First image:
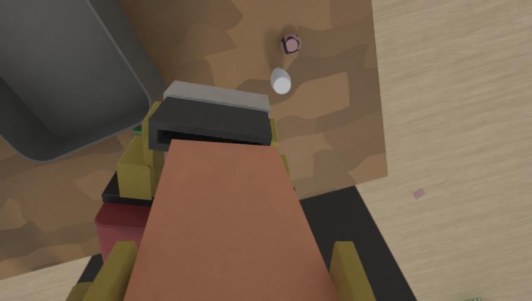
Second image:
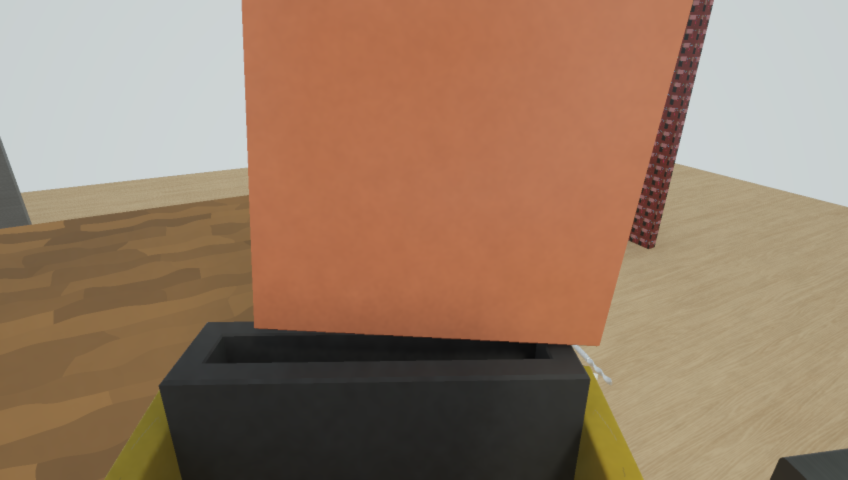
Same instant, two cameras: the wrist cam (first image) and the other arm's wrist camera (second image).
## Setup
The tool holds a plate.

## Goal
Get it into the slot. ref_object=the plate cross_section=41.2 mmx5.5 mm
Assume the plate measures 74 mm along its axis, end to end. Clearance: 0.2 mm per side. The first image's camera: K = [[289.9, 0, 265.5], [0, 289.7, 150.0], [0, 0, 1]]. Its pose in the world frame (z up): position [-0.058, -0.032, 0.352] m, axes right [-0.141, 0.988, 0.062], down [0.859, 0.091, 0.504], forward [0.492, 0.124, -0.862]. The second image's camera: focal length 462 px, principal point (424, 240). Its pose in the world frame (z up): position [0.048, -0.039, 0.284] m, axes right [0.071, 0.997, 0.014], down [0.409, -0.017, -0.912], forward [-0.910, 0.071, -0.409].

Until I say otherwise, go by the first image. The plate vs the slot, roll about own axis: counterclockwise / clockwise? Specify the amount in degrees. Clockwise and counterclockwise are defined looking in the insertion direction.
1° counterclockwise

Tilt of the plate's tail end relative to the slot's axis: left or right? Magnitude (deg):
5° right

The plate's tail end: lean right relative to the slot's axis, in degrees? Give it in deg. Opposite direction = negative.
5

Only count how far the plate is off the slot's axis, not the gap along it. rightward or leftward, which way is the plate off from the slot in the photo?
rightward

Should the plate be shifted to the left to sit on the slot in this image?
Yes

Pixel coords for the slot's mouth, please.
(210, 143)

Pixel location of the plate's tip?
(225, 149)

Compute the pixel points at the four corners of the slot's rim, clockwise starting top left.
(157, 129), (262, 143), (259, 156), (157, 143)

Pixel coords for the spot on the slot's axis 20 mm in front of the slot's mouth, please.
(204, 168)

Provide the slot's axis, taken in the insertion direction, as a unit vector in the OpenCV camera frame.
[-0.06, -0.46, 0.89]

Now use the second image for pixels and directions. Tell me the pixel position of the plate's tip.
(430, 326)

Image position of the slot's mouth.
(380, 345)

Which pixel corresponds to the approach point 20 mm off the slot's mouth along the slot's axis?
(375, 192)

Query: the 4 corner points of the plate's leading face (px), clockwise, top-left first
(266, 305), (582, 323), (599, 347), (254, 329)

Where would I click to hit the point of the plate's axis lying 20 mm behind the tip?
(449, 167)

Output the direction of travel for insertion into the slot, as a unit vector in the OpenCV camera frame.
[-0.01, 0.93, 0.36]

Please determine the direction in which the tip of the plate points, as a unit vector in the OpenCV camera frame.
[-0.10, 0.93, 0.35]

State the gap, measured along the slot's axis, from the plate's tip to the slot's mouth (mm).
2.9

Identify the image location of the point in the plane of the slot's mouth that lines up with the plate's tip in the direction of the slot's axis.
(430, 345)

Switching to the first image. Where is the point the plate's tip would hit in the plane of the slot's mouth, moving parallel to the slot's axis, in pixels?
(225, 145)

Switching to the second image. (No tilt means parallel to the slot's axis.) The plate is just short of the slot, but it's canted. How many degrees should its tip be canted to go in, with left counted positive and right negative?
-5°

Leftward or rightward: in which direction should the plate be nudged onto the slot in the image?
Leftward
